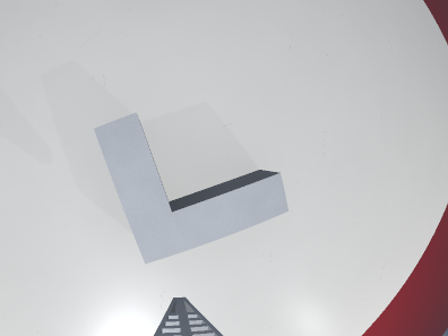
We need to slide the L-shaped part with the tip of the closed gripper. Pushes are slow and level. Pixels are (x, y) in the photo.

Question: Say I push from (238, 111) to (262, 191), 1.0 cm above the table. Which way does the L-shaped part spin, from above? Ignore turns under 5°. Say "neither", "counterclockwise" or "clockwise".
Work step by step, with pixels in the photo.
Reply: In the photo, it goes mostly down.
The center of mass is at (182, 196).
The push's line passes right of the center of mass.
Pushing down, right of the center of mass, turns it clockwise.
Answer: clockwise
